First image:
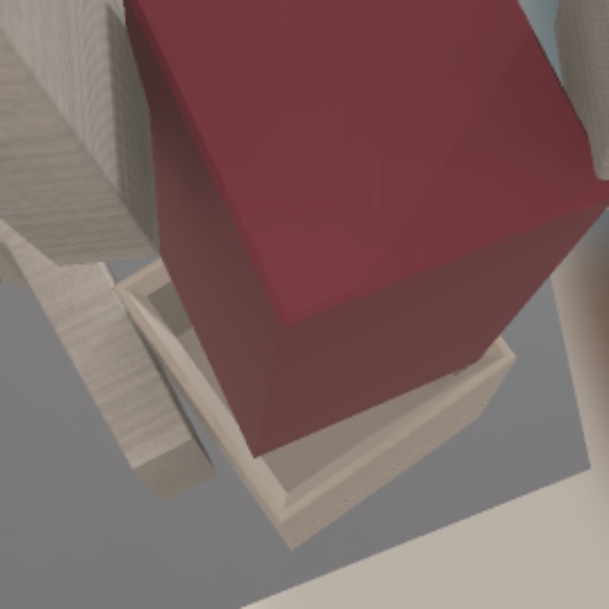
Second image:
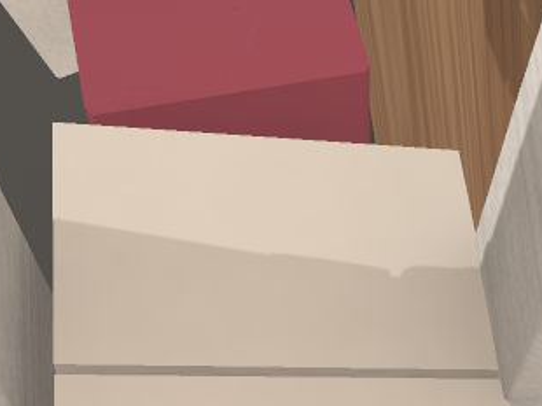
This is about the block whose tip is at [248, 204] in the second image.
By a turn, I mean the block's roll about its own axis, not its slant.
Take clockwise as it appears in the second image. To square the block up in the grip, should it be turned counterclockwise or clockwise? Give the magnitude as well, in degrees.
18.9 degrees counterclockwise

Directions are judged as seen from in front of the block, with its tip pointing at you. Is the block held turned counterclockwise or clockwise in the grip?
Clockwise
